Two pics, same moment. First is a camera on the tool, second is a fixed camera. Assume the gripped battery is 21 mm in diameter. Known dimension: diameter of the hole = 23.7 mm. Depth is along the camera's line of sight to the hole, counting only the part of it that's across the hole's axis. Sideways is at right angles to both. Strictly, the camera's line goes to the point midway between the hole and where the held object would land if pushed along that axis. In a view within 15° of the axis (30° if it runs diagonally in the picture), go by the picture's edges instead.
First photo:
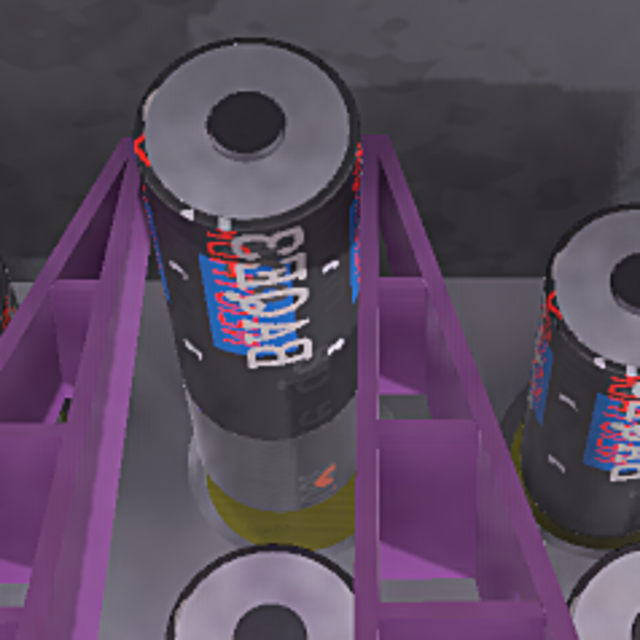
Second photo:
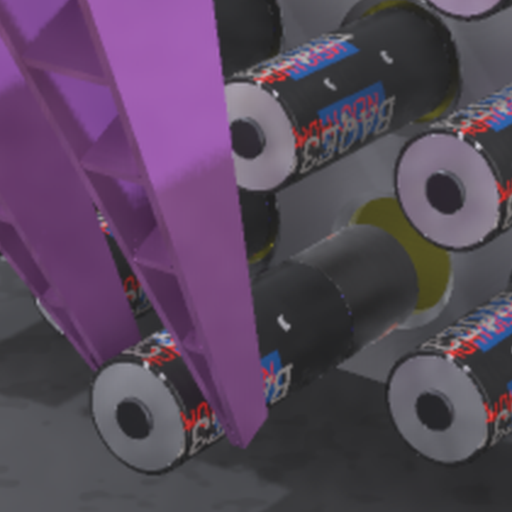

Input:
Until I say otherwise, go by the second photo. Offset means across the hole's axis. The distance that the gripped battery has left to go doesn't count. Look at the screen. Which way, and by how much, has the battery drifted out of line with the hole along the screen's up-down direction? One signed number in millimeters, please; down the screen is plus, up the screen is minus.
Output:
+1 mm
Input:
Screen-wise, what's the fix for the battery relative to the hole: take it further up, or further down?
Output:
Take it further up on the screen.
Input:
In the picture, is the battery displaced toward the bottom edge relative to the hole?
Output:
Yes
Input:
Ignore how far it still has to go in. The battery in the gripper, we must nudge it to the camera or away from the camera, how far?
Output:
Away from the camera, 1 mm.
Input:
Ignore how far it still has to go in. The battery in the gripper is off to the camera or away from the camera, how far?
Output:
To the camera, 1 mm.
